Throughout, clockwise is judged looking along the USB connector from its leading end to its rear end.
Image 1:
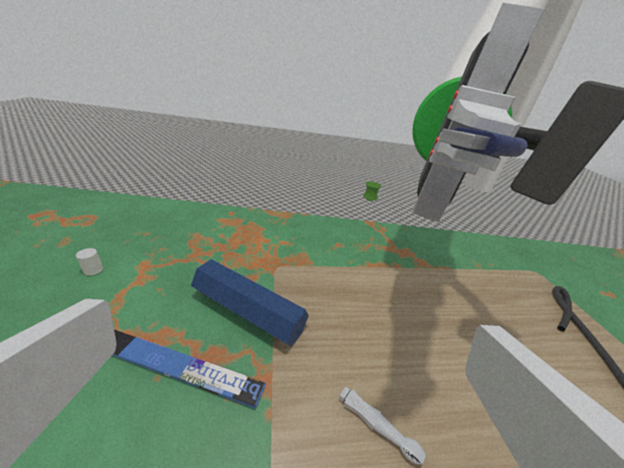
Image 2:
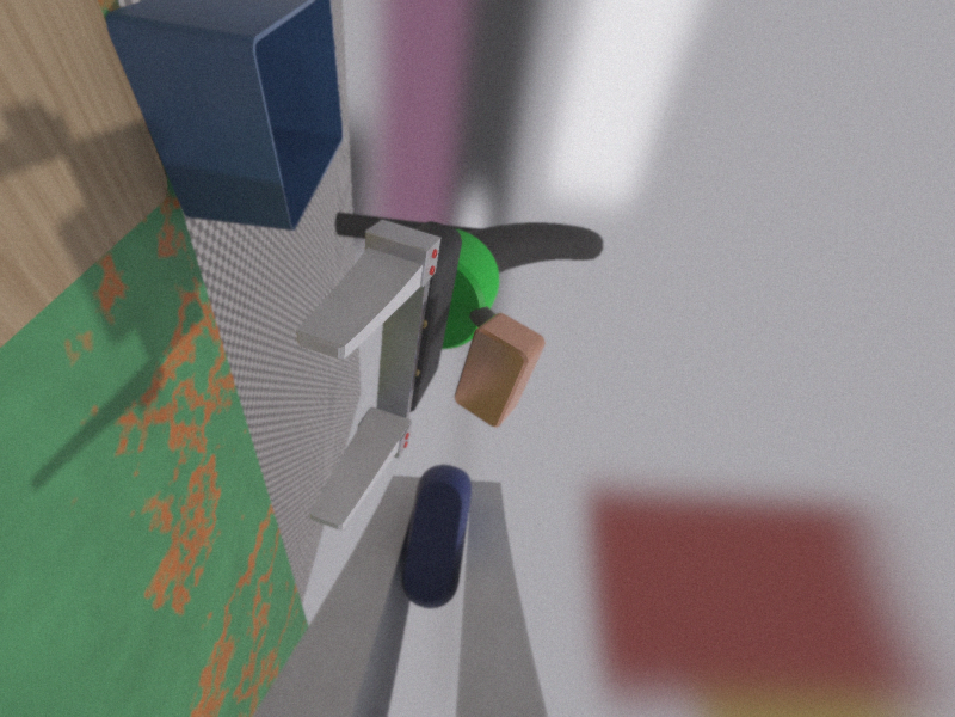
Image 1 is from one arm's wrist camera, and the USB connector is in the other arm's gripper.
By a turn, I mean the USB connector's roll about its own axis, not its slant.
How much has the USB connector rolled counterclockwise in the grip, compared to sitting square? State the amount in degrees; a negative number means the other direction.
+4
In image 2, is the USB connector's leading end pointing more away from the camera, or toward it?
away
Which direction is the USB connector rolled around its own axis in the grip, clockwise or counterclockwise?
counterclockwise
